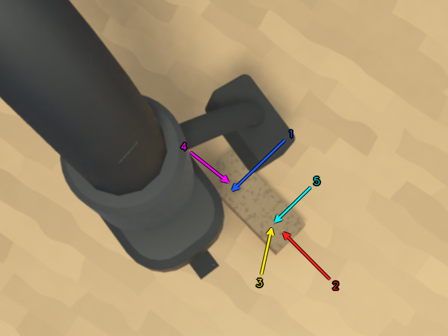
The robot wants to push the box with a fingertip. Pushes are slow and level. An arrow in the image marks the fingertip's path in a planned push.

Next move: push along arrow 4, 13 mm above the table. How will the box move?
It slides along with almost no turn.

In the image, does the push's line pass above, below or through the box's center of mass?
Through it

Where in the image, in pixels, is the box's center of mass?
[253, 202]
